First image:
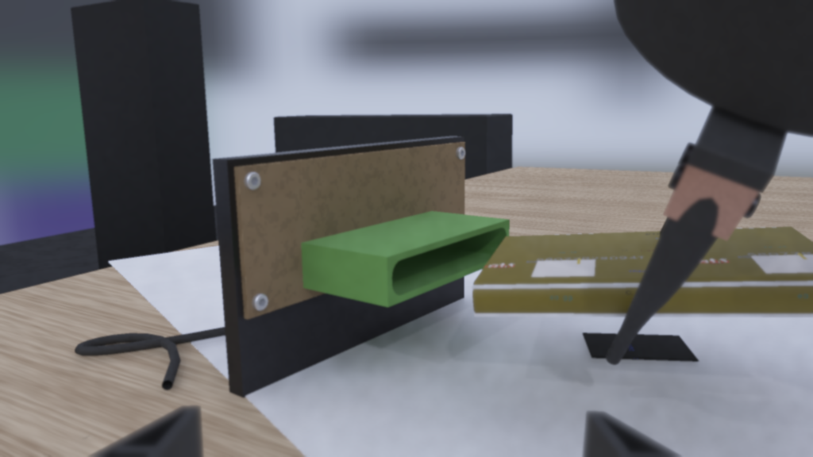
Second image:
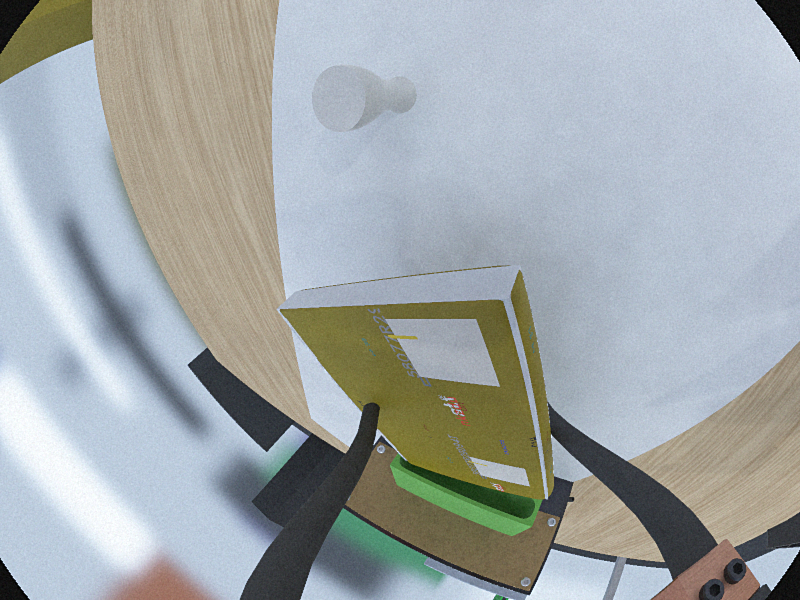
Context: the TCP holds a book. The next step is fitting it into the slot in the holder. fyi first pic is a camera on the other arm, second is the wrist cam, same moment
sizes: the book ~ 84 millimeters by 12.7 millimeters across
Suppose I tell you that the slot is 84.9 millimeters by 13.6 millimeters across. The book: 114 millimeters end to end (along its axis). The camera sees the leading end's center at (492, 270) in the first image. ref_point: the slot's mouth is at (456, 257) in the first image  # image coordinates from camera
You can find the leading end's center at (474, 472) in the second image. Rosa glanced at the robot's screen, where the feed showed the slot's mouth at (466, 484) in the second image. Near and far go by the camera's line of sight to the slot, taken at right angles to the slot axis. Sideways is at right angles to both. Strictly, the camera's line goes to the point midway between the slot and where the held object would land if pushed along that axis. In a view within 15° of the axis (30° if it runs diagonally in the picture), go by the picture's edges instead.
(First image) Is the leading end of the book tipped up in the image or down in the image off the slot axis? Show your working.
Leading end at (492, 270)
50 mm back along its center line: (625, 268)
If it were straight, that would be at (616, 291)
The difference has a component of 24.3 px up in the image
At about 2.75 px/mm, that's 24.3 / 2.75 = 8.8 mm
Its tail end leans asin(8.8 / 50) = 10° that way, so its leading end points down in the image
Answer: Down
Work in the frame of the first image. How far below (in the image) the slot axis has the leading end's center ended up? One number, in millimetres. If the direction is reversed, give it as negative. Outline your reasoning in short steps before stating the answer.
Leading end at (492, 270), slot at (456, 257)
Gap along the axis ≈ 18.1 mm
Pushed straight in, it lands at (454, 264)
Its miss has a component of 6.9 px down in the image
Scale that way ≈ 2.41 px/mm
Offset = 6.9 / 2.41 = 2.9 mm
Answer: 2.9
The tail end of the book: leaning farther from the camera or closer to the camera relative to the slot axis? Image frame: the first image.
Farther
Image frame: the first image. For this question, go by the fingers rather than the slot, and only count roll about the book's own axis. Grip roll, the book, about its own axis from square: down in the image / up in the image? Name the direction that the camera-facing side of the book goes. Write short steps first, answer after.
Across its leading end, its midline runs from (491, 255) to (493, 286)
Square in the fingers, that would run from (490, 259) to (495, 281)
So it's rolled about 33° up in the image
Answer: Up
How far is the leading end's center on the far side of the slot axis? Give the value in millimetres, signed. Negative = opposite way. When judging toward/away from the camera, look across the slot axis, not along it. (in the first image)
-0.4
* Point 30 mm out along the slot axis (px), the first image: (521, 268)
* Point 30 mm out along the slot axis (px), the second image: (472, 468)
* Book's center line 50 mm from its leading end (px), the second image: (443, 424)
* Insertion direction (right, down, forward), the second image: [0.09, 0.77, 0.63]
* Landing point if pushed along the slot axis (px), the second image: (470, 481)
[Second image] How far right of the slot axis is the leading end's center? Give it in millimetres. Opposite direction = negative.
1.4
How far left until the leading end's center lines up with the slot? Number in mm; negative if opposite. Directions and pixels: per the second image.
1.4
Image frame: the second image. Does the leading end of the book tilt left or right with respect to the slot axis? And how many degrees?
Right, 21°
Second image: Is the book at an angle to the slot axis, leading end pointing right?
Yes
